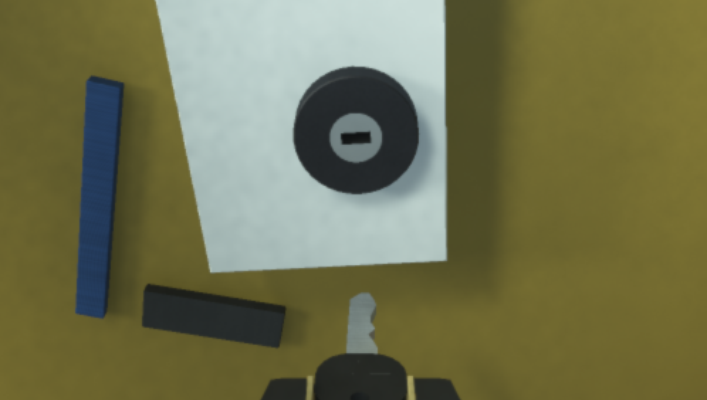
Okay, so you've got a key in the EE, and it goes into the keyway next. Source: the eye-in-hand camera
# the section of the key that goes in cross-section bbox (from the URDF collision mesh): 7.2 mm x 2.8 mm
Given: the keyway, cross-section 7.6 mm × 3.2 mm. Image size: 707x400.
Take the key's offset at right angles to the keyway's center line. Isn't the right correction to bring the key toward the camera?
Yes
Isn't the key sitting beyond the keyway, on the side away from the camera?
Yes
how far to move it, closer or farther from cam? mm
closer, 32.6 mm
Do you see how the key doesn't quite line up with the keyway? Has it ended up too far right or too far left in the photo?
It's ended up too far right.
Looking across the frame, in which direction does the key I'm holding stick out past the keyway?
To the right.
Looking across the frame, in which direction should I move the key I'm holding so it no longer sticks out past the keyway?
To the left.
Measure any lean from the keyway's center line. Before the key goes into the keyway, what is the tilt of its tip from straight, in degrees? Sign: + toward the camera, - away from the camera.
-1.9°
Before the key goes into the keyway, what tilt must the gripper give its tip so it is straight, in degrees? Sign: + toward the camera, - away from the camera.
+1.9°
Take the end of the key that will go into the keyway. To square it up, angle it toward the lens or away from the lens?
Toward the lens
